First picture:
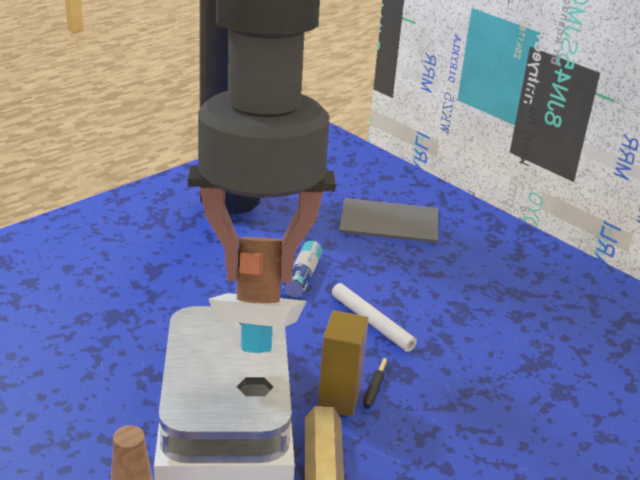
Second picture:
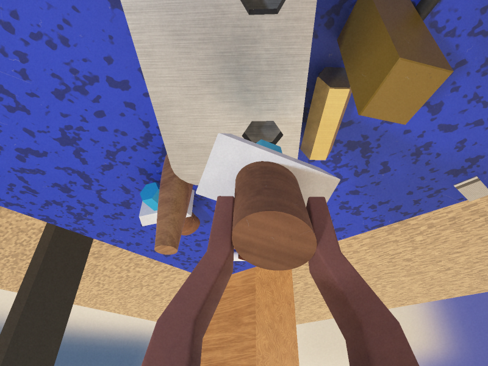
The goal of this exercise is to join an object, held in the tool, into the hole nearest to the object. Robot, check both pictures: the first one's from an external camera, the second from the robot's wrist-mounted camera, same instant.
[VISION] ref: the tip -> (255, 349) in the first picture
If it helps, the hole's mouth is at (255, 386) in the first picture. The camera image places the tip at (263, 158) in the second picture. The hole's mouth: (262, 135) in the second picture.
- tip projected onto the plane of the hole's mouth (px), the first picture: (254, 381)
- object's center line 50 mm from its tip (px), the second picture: (269, 205)
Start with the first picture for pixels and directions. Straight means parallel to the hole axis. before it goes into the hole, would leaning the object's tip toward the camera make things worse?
yes
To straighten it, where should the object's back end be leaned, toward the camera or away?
It should be leaned toward the camera.
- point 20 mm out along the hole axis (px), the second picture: (263, 158)
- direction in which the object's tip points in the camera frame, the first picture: [-0.05, 0.99, 0.09]
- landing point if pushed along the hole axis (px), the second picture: (262, 127)
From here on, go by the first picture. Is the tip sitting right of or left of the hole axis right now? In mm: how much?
left, 0.3 mm
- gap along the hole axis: 25.6 mm
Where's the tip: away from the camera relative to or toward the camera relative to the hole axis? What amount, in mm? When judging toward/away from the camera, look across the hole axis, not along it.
away, 6.0 mm
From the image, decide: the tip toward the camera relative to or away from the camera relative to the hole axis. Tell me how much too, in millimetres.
away, 6.0 mm
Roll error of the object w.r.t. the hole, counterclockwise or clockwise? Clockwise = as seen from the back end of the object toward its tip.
clockwise
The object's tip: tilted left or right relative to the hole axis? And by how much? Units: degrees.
left, 0.7°
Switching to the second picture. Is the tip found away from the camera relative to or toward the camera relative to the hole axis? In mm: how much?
toward, 6.0 mm
